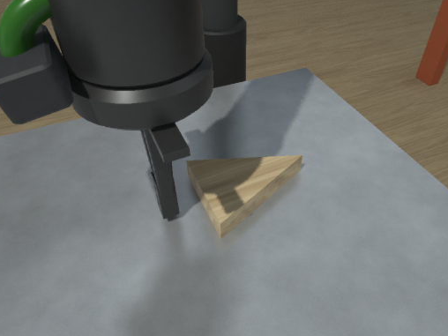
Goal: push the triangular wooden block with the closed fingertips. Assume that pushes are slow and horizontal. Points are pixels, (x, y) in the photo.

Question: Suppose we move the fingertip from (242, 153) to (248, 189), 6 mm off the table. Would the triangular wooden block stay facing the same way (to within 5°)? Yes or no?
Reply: No
